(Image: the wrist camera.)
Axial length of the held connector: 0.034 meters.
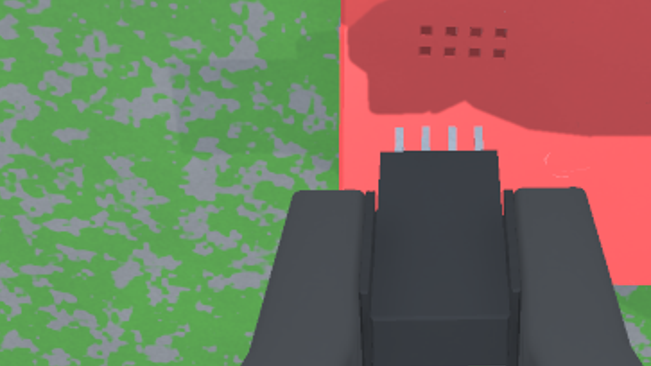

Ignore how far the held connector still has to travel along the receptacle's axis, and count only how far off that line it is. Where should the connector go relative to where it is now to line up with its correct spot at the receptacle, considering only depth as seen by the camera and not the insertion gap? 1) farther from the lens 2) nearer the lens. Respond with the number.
2

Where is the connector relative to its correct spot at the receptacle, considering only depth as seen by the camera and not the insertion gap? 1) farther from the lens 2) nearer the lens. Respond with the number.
1

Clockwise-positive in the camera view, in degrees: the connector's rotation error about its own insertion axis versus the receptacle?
-3°

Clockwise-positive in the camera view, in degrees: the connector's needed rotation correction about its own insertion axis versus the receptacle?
3°

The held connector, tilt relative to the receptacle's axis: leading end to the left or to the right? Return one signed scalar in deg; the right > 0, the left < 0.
0

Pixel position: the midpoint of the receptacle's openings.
[463, 42]

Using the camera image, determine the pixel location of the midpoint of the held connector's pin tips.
[439, 139]

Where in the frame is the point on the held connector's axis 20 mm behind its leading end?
[439, 249]

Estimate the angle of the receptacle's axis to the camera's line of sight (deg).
35°

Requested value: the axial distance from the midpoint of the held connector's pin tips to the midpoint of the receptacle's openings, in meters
0.0113 m

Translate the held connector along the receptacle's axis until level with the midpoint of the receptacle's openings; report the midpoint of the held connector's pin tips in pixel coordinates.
[438, 88]

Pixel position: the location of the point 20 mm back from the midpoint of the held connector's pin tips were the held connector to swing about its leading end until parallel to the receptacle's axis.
[439, 249]
